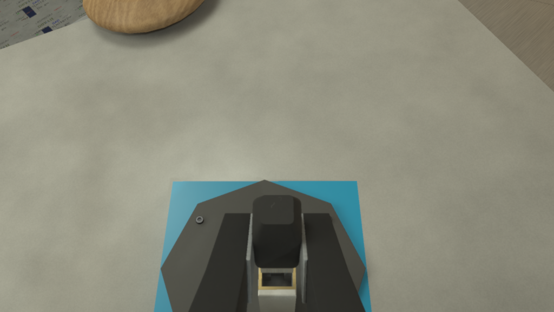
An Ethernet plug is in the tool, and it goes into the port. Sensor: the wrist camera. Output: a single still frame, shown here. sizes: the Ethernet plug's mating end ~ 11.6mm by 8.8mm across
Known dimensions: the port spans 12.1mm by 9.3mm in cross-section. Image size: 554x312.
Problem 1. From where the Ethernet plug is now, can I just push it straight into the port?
Yes. It's lined up and straight, so slide it straight in.
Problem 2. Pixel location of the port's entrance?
[277, 277]
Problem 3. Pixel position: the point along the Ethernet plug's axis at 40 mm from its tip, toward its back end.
[277, 214]
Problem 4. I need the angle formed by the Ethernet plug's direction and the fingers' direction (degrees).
57°
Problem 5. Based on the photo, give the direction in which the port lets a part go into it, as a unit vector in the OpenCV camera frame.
[0.01, 0.55, 0.83]
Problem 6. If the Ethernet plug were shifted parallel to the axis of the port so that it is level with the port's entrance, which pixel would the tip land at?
[277, 277]
